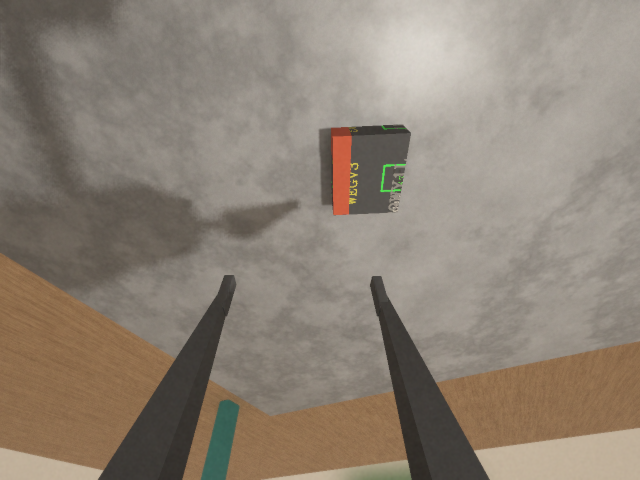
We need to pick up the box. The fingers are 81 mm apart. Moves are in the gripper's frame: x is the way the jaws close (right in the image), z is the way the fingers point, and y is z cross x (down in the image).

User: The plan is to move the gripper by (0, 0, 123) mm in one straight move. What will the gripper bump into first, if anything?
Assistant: The box
